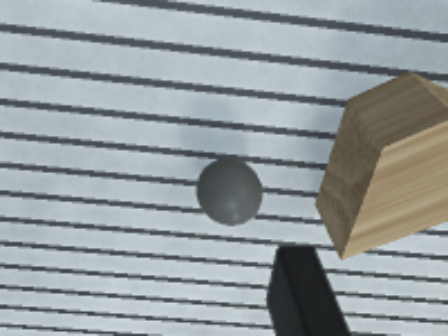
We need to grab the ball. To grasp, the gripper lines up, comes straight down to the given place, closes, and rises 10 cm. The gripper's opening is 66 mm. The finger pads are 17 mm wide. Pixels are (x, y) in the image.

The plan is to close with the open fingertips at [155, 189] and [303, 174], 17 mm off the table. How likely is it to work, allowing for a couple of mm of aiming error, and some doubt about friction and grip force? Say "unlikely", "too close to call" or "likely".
likely
